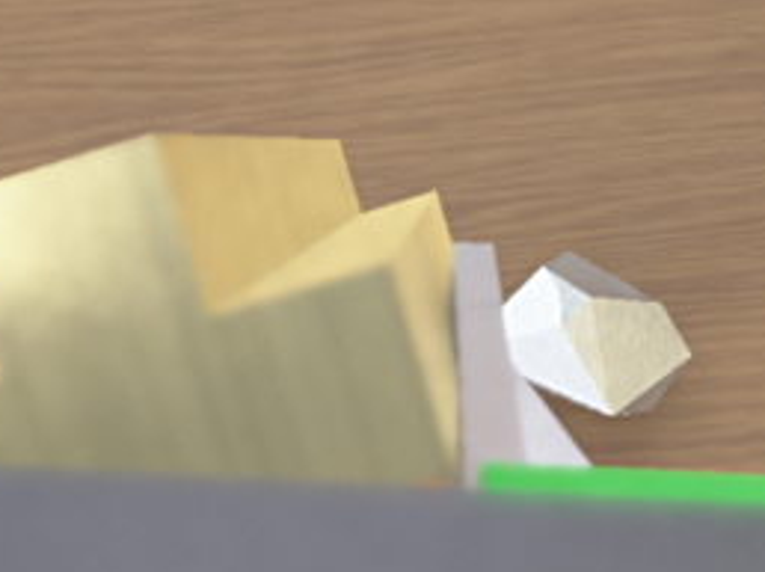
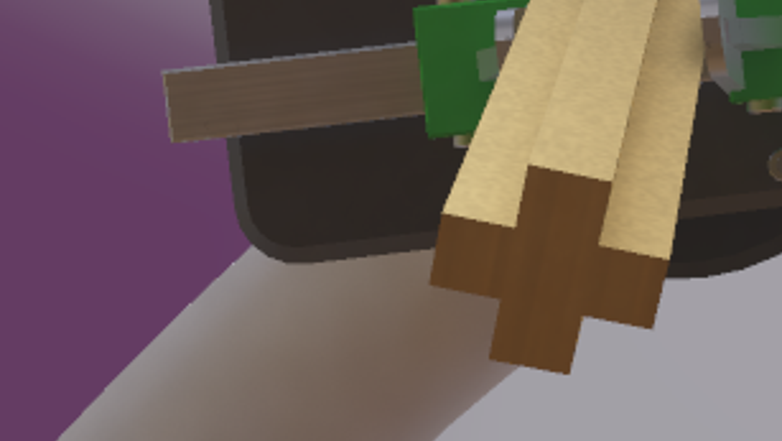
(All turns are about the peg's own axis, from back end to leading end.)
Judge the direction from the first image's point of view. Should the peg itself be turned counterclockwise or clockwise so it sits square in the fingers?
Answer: clockwise

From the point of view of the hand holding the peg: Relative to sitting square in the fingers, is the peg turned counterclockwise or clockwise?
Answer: counterclockwise

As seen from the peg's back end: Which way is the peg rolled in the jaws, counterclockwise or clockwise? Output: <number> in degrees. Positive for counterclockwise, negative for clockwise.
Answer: +19.9

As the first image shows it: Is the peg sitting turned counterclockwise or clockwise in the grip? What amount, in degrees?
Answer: counterclockwise, 19.9 degrees
